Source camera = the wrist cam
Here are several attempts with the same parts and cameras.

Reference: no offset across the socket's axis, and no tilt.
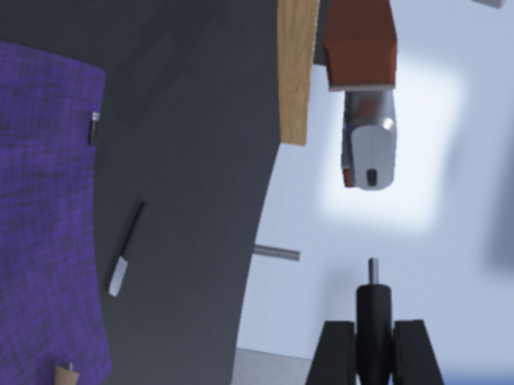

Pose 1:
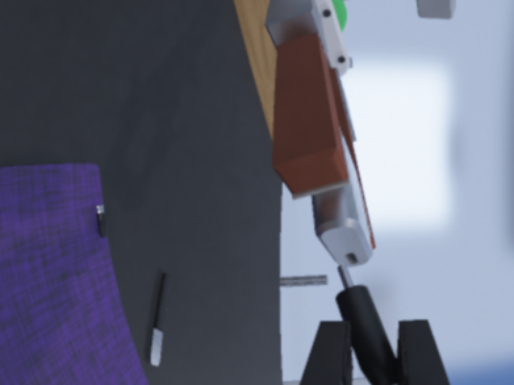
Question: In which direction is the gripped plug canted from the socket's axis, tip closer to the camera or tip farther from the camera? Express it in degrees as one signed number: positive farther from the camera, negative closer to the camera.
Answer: 3
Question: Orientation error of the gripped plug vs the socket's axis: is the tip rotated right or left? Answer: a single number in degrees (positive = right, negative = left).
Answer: -10
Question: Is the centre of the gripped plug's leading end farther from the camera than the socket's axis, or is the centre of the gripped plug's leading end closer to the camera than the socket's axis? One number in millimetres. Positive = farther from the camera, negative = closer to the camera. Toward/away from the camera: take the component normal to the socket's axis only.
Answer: -18.9
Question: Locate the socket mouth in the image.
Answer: (352, 258)

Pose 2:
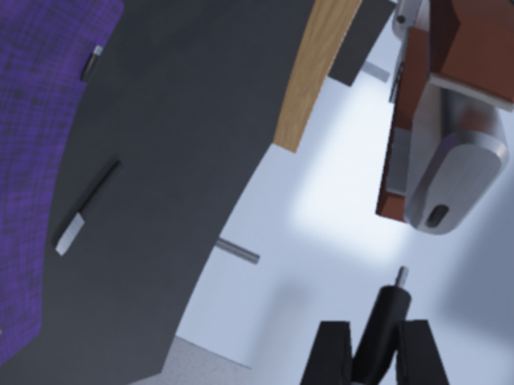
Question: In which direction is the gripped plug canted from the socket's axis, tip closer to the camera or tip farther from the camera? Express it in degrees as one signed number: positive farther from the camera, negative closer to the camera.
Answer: 7
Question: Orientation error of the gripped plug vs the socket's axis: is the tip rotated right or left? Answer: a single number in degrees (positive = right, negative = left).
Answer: 9
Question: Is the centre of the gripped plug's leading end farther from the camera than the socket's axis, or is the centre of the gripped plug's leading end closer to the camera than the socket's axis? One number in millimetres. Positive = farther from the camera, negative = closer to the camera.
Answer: 20.8
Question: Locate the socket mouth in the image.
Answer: (436, 216)

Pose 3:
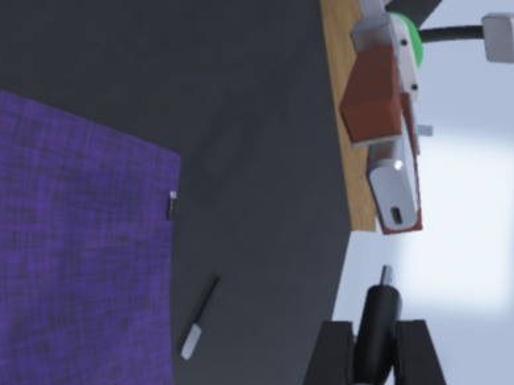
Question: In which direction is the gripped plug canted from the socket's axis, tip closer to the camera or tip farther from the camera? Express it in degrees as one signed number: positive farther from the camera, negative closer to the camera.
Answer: 0
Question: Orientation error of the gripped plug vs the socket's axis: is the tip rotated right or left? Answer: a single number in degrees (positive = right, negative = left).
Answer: 7
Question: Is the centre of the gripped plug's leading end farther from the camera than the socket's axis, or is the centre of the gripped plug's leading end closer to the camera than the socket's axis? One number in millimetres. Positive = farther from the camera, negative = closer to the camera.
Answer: -7.3
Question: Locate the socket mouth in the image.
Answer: (396, 216)

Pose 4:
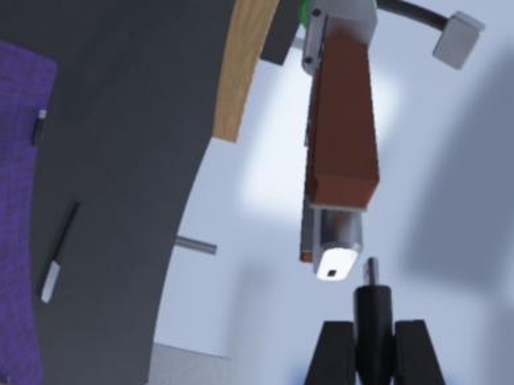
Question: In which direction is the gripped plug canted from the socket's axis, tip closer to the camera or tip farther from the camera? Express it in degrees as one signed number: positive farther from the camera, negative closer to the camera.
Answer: -4
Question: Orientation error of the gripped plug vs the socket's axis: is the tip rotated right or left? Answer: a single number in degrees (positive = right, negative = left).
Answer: 0
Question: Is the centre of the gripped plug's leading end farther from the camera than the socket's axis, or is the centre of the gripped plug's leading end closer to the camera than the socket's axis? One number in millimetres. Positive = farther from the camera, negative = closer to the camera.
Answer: -29.8
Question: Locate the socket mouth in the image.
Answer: (331, 273)

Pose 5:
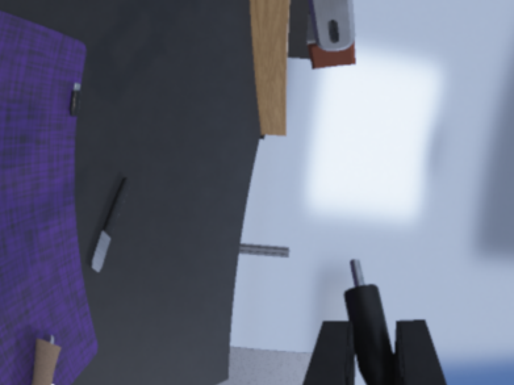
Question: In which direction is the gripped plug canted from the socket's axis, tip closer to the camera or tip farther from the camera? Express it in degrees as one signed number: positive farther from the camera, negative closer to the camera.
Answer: -1
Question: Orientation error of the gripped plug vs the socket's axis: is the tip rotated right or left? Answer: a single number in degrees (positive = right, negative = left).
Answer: -7
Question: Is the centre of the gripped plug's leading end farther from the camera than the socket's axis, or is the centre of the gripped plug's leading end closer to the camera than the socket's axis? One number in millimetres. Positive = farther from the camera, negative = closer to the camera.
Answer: 24.3
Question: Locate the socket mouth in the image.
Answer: (333, 31)

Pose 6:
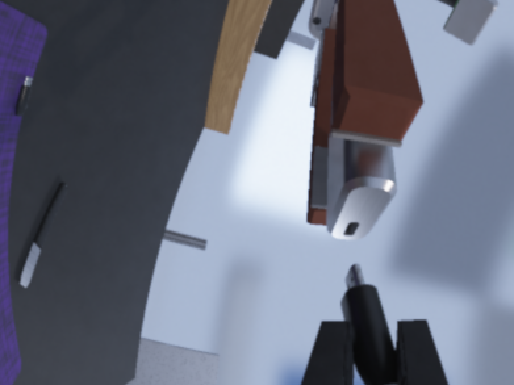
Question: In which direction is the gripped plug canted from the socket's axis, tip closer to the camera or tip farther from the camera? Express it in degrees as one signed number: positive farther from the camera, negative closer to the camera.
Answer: 13
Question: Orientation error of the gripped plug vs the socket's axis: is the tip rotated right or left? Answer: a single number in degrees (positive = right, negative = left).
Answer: -11
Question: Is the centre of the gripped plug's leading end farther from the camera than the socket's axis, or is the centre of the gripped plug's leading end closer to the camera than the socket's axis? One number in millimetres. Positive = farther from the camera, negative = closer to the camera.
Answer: 0.0
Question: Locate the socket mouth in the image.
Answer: (351, 229)
